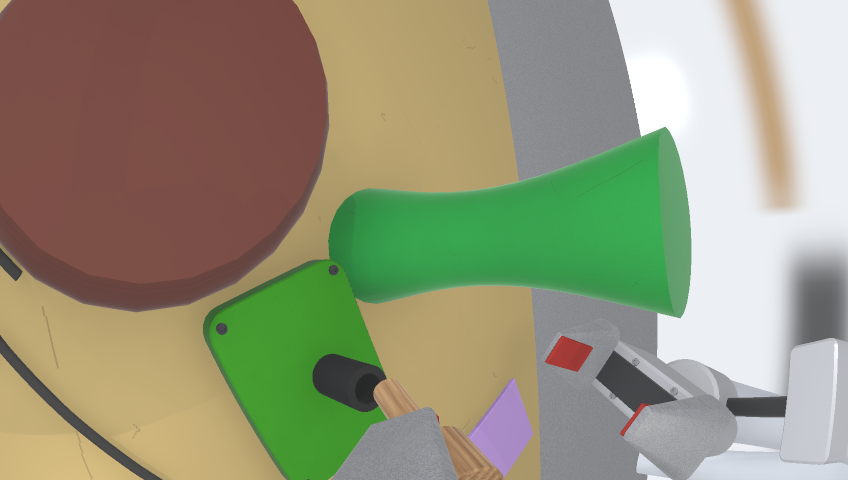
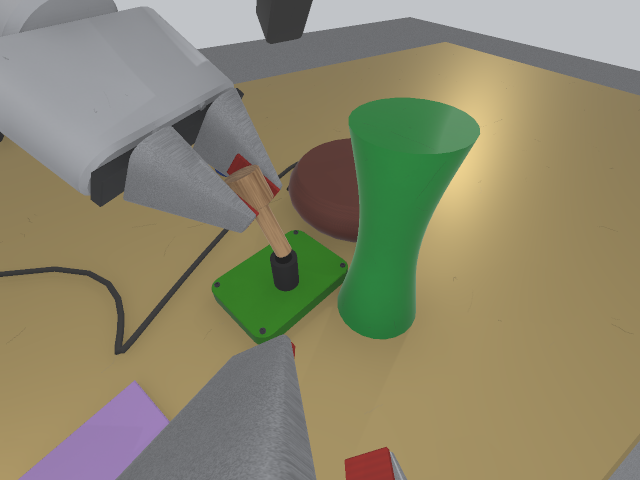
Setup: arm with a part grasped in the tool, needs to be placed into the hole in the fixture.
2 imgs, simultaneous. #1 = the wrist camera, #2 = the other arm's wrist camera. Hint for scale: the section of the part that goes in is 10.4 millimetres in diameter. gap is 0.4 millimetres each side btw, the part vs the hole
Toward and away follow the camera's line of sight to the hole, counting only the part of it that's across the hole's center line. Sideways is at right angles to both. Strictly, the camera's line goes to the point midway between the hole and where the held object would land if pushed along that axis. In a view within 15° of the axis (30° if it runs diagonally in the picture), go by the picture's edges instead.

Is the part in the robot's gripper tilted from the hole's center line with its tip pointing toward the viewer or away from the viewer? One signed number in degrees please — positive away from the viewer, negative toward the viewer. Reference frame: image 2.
-15

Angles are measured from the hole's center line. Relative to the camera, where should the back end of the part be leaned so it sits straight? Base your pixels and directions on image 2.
Toward the camera

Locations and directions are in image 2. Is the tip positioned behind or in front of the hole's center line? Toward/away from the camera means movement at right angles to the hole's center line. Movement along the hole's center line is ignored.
In front

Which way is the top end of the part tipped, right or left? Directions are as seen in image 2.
It's tipped left.
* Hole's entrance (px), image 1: (368, 388)
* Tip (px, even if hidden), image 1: (386, 390)
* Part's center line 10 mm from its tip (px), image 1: (397, 405)
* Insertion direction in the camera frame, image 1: [-0.71, 0.06, 0.71]
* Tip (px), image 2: (284, 253)
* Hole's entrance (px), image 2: (283, 257)
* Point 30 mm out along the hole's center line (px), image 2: (279, 222)
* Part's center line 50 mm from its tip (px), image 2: (245, 182)
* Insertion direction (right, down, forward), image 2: [0.01, 0.72, 0.69]
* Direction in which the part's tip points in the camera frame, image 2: [0.37, 0.79, 0.49]
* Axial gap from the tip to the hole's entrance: 6.7 mm
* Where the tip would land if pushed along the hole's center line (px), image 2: (285, 260)
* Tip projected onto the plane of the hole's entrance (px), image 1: (374, 386)

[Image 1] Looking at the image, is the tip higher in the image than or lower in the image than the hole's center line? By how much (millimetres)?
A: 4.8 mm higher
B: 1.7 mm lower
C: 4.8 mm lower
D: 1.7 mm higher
D

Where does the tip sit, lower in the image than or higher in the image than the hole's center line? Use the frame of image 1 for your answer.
Higher
